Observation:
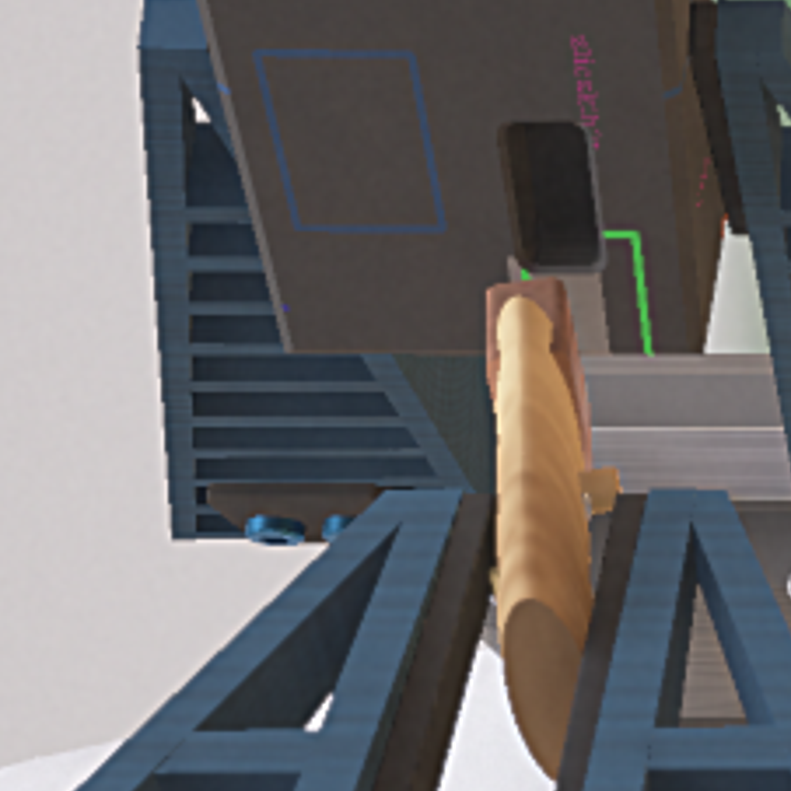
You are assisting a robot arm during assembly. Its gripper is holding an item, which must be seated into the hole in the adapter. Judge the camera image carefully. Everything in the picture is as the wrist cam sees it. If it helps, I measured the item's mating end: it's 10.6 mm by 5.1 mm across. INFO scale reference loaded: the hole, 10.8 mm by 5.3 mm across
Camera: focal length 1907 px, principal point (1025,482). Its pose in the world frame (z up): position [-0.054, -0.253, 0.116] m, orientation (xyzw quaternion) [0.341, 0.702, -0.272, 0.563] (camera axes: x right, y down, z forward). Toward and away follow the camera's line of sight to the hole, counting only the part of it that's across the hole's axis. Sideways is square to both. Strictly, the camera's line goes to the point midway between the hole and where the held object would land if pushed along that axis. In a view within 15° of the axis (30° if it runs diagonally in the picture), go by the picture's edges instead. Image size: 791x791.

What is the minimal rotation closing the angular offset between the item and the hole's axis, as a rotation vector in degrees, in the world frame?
[10, 0, -1]

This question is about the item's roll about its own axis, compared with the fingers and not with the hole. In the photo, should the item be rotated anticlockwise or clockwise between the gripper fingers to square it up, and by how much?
It should be rotated 3° clockwise between the fingers.

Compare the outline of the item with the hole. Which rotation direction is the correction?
Clockwise

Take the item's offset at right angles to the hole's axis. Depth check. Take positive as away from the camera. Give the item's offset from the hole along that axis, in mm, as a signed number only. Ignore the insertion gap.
+7.3

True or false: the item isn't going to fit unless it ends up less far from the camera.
True

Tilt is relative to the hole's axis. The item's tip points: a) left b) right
a

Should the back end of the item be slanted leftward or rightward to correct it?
It should be slanted leftward.

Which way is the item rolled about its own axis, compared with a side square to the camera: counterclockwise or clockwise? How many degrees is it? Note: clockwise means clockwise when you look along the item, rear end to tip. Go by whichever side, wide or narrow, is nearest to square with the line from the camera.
9° counterclockwise

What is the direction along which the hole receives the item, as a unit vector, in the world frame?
[0.00, -0.99, -0.13]
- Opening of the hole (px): (553,199)
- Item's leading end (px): (538,344)
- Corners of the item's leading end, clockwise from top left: (486,285), (561,275), (587,400), (516,410)
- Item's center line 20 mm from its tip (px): (545,533)
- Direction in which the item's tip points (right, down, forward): [-0.22, -0.61, 0.77]
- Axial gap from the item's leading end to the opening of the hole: 6.2 mm
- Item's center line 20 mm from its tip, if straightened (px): (482,536)
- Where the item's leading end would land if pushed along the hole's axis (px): (552,294)
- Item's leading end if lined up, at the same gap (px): (538,247)
